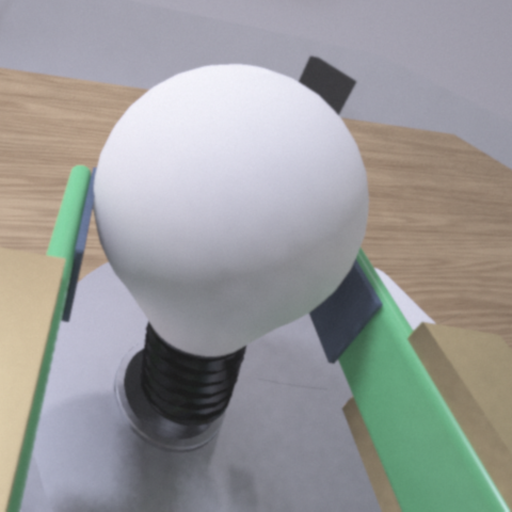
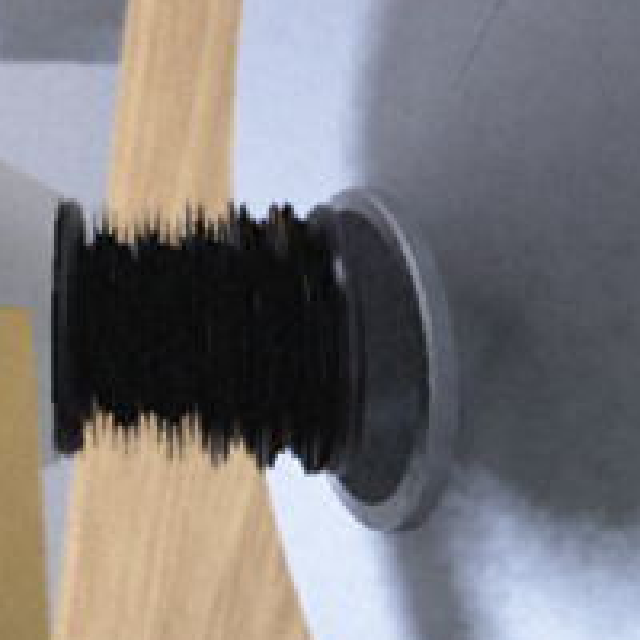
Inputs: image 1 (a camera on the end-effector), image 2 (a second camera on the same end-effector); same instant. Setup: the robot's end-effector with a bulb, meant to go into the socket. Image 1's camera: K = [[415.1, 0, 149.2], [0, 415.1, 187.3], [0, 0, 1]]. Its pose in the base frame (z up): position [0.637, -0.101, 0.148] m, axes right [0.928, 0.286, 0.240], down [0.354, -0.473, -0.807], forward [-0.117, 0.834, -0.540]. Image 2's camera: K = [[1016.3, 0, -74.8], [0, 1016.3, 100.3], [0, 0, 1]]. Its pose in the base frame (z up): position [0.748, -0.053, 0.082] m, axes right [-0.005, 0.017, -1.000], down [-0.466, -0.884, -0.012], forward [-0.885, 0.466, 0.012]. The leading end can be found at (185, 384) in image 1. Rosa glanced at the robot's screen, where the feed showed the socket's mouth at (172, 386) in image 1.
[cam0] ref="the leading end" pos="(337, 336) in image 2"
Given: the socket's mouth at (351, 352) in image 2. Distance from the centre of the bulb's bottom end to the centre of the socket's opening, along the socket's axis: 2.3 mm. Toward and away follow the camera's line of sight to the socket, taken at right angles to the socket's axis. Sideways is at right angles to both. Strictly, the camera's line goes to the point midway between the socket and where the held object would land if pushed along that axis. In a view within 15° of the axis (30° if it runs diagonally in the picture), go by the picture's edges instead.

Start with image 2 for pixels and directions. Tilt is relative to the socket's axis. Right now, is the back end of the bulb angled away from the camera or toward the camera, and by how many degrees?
Away from the camera, 11 degrees
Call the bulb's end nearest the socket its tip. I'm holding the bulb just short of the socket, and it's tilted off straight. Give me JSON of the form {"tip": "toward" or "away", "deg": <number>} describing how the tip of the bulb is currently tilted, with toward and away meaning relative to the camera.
{"tip": "toward", "deg": 11}
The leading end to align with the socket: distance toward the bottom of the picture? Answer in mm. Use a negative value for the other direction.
2
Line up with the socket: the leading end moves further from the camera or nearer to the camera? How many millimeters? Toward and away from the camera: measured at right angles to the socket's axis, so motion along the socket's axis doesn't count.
3 mm further
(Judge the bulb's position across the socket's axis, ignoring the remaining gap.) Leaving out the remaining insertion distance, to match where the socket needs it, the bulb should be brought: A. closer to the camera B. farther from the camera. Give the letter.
B
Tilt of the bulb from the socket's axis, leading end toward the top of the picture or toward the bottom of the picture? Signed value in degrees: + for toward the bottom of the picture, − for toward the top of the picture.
2
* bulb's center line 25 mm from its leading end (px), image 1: (199, 316)
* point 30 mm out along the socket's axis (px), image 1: (205, 318)
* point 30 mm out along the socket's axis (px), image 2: (41, 348)
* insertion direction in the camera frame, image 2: [1.00, 0.01, -0.01]
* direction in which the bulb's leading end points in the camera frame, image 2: [0.98, 0.00, -0.20]
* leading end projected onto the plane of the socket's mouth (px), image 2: (362, 336)
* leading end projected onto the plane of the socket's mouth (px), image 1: (183, 388)
